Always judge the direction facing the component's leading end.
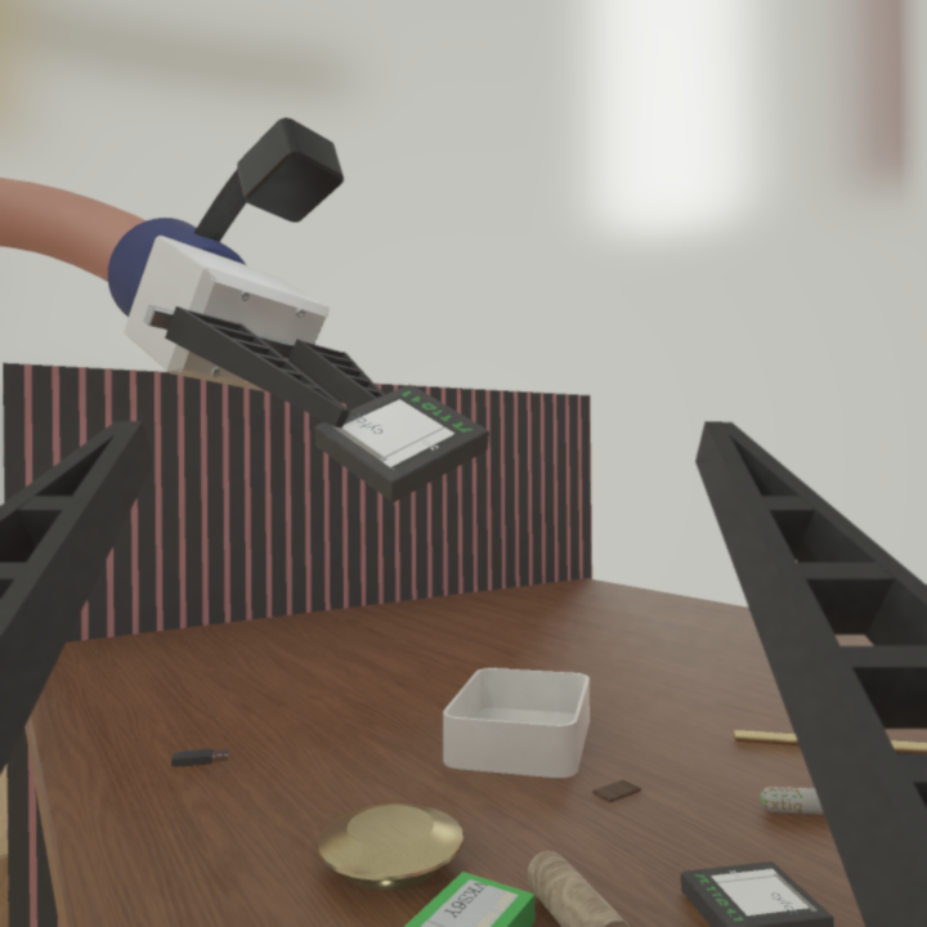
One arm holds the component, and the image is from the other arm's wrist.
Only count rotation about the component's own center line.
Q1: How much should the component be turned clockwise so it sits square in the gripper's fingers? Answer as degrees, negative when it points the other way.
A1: 30.7
